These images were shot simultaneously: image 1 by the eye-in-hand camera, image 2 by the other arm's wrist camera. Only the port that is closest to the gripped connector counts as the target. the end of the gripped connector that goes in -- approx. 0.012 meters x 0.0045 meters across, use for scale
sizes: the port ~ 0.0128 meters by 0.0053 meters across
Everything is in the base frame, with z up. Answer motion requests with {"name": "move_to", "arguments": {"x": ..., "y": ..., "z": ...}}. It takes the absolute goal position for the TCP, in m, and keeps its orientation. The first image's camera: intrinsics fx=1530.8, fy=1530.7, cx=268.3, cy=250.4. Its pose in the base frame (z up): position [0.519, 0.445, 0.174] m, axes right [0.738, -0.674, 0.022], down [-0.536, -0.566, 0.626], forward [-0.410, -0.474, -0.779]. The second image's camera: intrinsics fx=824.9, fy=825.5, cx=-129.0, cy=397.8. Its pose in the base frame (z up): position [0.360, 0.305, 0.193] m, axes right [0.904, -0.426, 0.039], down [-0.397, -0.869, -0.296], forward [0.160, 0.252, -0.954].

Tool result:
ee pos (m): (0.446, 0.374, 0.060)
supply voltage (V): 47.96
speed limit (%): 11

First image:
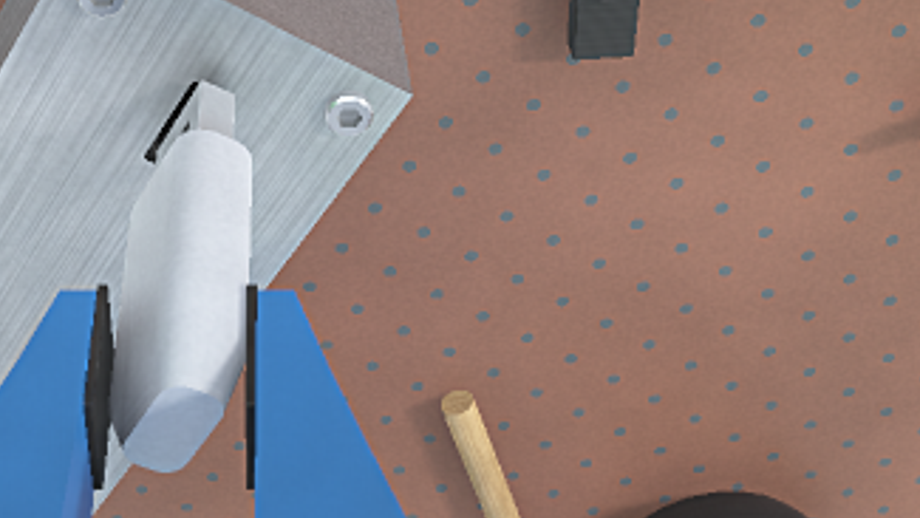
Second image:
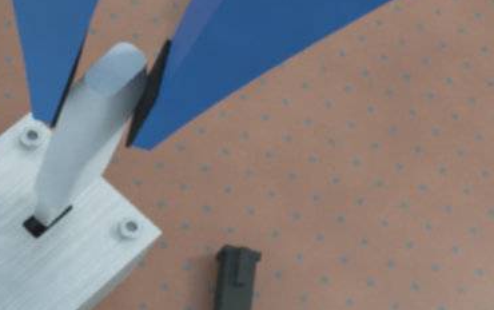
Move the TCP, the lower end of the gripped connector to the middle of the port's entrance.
{"name": "move_to", "arguments": {"x": 0.444, "y": 0.373, "z": 0.058}}
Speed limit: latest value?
11%
